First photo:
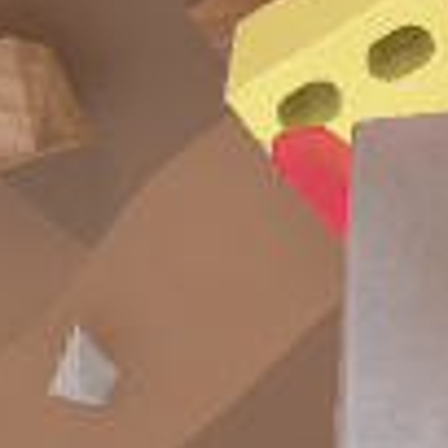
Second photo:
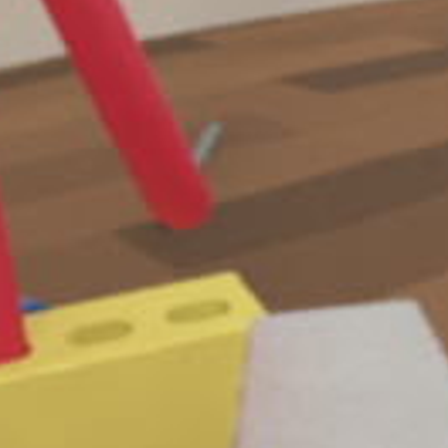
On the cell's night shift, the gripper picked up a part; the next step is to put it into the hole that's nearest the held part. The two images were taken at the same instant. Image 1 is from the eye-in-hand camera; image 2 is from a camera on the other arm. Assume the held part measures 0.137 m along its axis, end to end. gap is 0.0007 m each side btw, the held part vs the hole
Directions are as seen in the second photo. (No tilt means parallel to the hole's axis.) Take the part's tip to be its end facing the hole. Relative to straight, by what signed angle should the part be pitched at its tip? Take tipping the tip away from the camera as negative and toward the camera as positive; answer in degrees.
+13°
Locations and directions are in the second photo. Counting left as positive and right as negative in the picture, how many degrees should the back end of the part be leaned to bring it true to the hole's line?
-17°
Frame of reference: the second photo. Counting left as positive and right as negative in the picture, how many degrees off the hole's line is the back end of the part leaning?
17°
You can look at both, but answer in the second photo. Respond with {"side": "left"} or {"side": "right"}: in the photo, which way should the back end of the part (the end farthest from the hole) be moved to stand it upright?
{"side": "right"}
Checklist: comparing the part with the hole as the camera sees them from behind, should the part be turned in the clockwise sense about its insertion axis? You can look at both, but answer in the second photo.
No
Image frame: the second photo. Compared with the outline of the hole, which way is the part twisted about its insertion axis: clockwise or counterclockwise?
It's twisted clockwise.
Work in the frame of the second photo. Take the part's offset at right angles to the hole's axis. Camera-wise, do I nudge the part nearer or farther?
farther
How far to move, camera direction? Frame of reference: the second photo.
3.1 mm away from the camera.
